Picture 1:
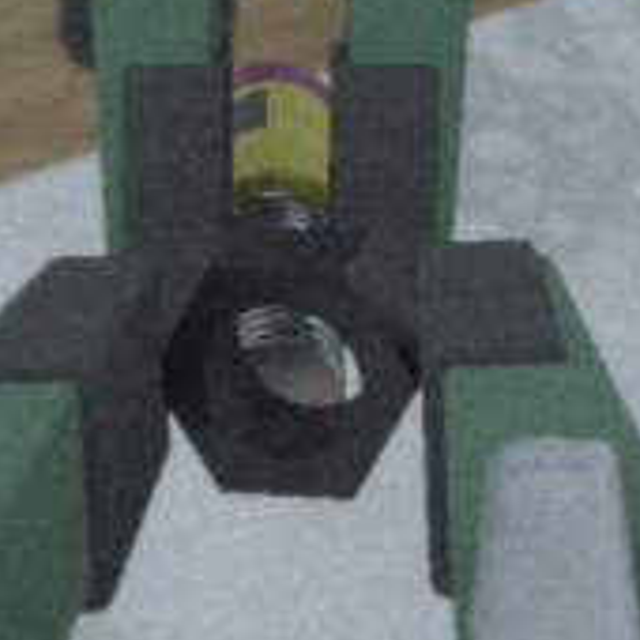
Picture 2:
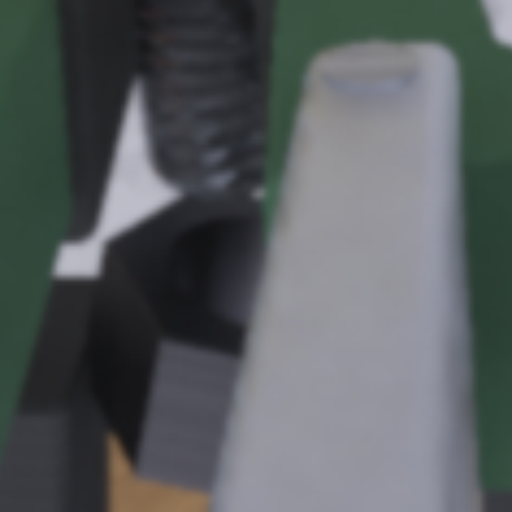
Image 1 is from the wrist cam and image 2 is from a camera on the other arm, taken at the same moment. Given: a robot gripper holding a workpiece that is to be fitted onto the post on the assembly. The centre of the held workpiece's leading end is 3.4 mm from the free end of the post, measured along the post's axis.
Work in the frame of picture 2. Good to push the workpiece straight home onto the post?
No. Tilt the workpiece's tail end 17° right and 8° away from the camera, pivoting on its leading end. Shift the workpiece 1.3 mm left and 9.0 mm away from the camera. Then slide it straight on.
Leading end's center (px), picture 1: (311, 334)
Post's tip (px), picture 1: (282, 398)
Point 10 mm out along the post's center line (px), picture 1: (285, 469)
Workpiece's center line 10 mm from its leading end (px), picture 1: (281, 383)
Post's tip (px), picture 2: (226, 147)
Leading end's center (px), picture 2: (259, 270)
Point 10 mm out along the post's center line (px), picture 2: (240, 257)
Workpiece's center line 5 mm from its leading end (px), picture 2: (246, 335)
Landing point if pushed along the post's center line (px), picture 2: (255, 230)
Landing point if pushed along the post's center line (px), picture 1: (309, 312)
